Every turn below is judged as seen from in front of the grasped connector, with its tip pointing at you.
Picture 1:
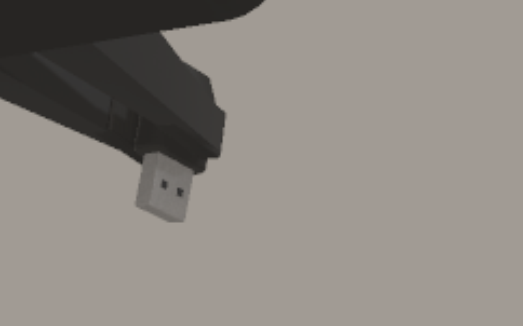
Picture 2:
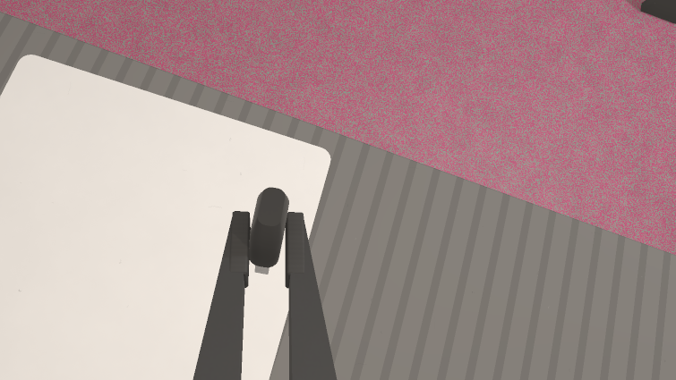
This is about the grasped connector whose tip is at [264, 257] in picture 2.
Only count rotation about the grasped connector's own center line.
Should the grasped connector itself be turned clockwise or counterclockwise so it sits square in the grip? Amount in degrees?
9 degrees clockwise
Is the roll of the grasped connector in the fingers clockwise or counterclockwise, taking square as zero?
Counterclockwise
